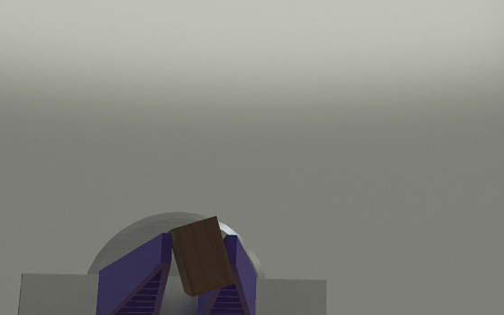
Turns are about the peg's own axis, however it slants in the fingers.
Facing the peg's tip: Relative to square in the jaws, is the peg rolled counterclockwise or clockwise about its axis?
Counterclockwise
